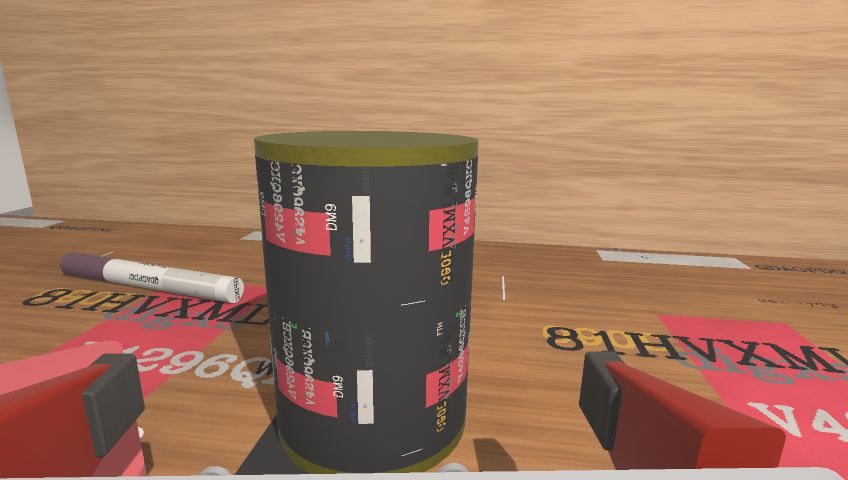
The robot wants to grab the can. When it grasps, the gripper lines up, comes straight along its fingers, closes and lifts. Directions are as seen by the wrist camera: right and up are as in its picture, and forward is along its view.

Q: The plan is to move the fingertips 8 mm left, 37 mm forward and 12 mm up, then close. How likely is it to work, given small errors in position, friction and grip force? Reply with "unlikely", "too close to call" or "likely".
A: unlikely

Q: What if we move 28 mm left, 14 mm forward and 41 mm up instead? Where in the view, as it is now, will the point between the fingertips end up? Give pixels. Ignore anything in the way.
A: (269, 217)

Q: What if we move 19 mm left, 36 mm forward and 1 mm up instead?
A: (319, 343)

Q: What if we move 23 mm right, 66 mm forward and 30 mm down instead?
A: (445, 407)

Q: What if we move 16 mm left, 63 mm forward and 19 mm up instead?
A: (342, 280)
